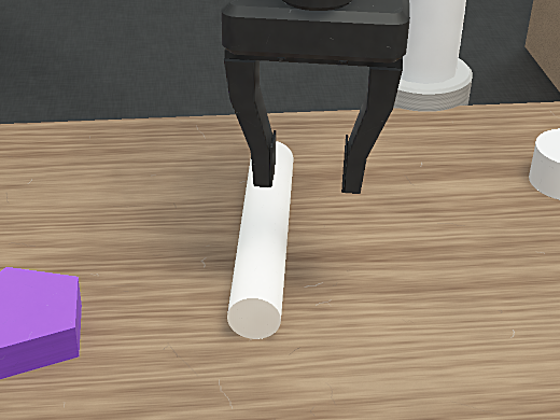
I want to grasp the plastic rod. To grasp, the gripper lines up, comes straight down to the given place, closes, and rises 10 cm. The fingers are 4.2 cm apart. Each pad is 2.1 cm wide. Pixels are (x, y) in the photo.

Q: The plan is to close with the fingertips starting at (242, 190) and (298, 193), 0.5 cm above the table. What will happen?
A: It's held firmly, and lifts cleanly.
